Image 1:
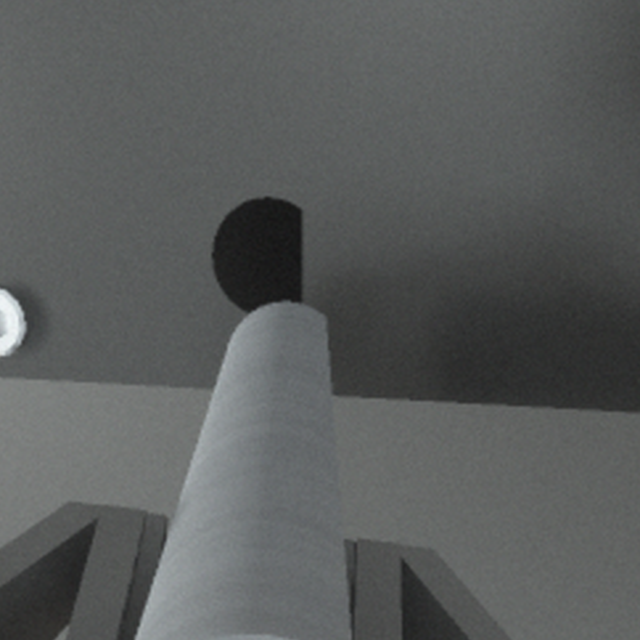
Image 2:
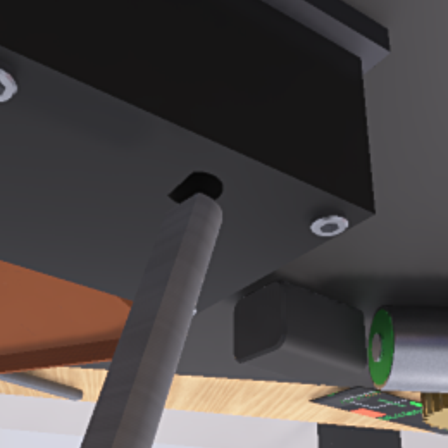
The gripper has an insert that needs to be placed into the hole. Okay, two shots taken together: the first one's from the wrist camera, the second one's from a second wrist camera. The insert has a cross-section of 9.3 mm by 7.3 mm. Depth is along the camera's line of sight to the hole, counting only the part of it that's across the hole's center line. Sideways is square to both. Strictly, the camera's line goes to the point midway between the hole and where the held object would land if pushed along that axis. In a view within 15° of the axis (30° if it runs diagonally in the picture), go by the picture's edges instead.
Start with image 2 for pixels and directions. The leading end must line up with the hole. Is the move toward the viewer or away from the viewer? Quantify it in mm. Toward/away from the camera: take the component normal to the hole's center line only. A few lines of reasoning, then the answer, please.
Image 2: leading end at (193, 213), hole at (194, 189)
Image 1: leading end at (285, 361), hole at (268, 258)
Let g be the gap along the axis, d the offset away from image 2's camera, and s the offset to the right in image 2
s ≈ 0.0 mm
In image 2 it looks 3.6 mm out along the axis: 0.8 g + 0.59 d = 3.6
In image 1 it looks 7.9 mm across the axis (down is positive): -0.98 d + 0.2 s = 7.9
Solving: g = 10.4 mm, d = -8.1 mm
Answer: 8.1 mm away

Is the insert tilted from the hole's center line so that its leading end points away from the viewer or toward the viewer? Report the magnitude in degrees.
8° away

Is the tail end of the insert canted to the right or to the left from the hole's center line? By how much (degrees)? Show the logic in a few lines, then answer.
Leading end at (193, 213)
30 mm back along its center line: (138, 373)
If it were straight, that would be at (186, 392)
The difference has a component of 47.6 px to the left
At about 7.23 px/mm, that's 47.6 / 7.23 = 6.6 mm
Its tail end leans asin(6.6 / 30) = 13° that way, so its leading end points to the right
Answer: 13° left

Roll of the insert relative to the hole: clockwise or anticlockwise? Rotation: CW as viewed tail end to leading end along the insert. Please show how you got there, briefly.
Across its leading end, its midline runs from (177, 199) to (209, 226)
Matched to the hole, that would run from (175, 200) to (211, 225)
So it's rolled about 8° clockwise
Answer: clockwise

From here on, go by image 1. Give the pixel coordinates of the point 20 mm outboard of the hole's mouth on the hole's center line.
(187, 292)

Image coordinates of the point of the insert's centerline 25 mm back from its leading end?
(279, 439)

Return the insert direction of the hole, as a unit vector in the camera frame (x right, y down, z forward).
[0.31, -0.32, 0.89]

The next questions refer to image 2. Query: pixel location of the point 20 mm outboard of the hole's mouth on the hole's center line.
(190, 289)

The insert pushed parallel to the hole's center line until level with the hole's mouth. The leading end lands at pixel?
(195, 159)

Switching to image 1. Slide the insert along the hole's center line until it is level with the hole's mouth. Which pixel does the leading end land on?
(319, 338)
